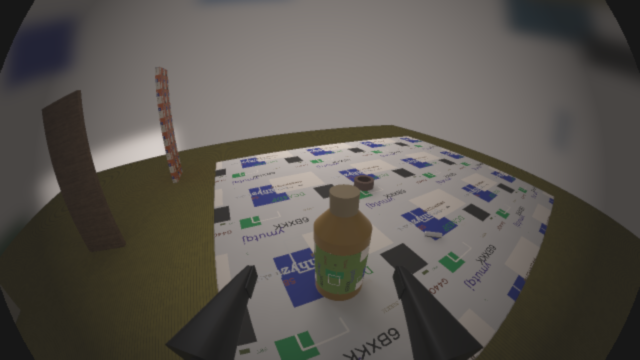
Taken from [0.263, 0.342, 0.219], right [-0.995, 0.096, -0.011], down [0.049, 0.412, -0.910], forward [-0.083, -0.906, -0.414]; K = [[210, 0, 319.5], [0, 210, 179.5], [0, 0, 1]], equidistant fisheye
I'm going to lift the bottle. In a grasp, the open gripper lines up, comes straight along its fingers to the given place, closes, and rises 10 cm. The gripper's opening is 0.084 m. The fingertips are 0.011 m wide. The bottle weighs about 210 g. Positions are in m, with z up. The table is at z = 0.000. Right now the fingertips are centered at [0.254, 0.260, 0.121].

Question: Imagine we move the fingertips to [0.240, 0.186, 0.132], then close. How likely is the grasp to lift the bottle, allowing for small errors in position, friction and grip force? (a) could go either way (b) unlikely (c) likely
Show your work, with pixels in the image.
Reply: Open fingertips: [282, 196] and [378, 196]
Their height above the table: 0.132 m
Way in: clear.
The fingers overlap it by 0.002 m from their tips.
They only catch its edge, so the first finger pushes it aside.
Answer: b

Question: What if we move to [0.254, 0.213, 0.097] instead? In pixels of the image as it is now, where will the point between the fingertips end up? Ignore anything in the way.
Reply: [318, 249]

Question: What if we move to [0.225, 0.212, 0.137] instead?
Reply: [355, 205]
